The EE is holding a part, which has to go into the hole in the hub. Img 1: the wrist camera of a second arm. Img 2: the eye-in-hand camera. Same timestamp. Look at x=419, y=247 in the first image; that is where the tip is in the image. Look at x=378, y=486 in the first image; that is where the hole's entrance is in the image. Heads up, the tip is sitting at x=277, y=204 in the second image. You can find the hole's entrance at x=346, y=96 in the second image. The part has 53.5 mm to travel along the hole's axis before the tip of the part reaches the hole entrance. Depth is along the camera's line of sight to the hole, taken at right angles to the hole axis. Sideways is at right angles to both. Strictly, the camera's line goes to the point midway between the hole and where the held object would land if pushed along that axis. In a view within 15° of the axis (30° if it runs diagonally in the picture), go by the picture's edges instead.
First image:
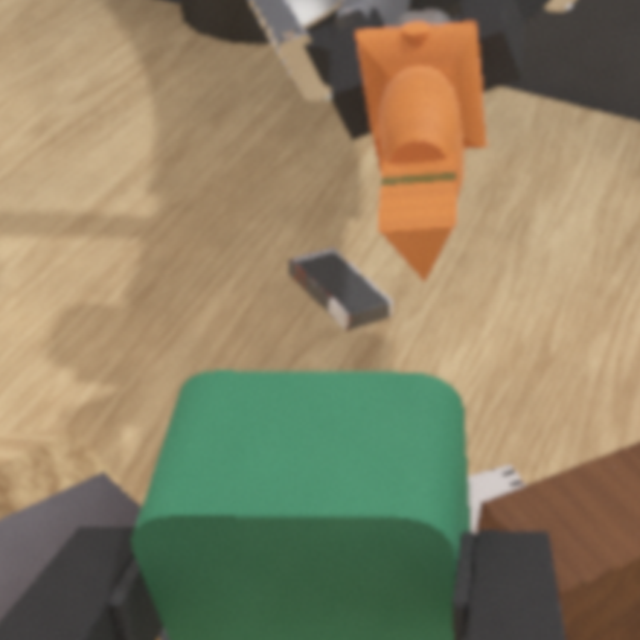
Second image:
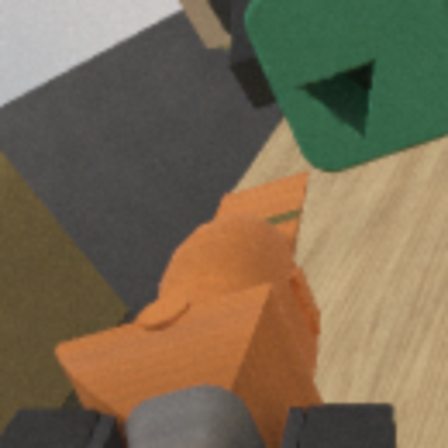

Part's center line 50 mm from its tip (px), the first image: x=423, y=109
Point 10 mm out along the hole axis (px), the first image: x=386, y=434
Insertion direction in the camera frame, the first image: [0.00, 0.73, -0.68]
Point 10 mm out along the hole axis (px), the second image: x=337, y=113
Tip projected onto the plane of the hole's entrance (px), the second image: x=337, y=95
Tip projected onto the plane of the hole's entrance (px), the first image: x=389, y=482

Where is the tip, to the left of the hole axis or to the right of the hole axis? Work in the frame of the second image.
Left

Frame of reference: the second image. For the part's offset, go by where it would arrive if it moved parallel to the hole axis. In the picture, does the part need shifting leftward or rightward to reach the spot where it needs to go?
It needs shifting rightward.

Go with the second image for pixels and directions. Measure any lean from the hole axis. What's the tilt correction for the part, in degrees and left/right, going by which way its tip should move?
5° right

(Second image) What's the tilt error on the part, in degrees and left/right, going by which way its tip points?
5° left

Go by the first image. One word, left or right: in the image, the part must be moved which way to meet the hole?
left

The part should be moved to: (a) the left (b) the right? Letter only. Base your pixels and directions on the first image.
a
